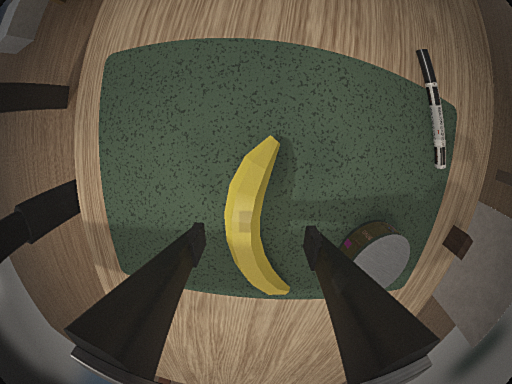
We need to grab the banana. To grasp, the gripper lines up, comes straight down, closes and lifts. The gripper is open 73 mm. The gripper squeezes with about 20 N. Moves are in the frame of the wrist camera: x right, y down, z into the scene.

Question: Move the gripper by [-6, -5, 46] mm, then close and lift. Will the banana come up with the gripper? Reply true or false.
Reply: true

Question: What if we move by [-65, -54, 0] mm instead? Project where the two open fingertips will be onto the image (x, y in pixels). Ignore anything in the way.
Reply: [132, 164] and [215, 163]

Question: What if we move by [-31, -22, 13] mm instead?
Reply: [173, 202] and [262, 206]
